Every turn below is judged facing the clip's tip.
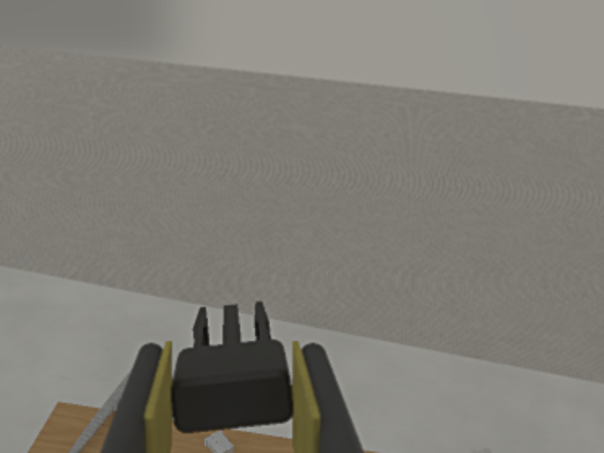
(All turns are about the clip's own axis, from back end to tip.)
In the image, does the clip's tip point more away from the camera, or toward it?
Away
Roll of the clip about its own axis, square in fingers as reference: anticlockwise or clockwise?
Clockwise
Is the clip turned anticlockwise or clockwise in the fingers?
Clockwise
